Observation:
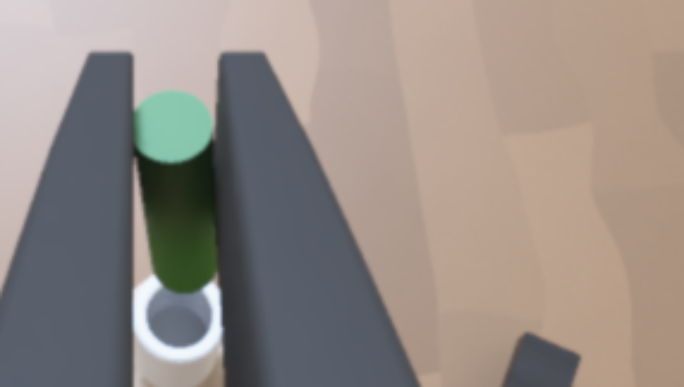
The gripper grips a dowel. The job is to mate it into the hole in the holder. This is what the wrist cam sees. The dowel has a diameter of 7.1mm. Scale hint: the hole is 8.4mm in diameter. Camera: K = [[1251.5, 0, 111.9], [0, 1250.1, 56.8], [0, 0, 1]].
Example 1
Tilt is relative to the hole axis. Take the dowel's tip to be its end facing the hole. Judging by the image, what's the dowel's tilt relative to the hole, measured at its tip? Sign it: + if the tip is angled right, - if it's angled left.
4.1°
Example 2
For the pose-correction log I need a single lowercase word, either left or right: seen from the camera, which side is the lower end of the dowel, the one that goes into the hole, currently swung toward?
right
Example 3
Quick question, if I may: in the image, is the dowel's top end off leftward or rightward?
It is off 4.1° leftward.
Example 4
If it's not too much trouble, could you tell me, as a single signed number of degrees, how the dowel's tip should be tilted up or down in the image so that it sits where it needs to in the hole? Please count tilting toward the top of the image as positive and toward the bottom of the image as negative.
+8.2°
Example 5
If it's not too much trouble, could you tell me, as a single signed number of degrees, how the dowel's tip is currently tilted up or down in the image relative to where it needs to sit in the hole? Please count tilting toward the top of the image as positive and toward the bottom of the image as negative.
-8.2°
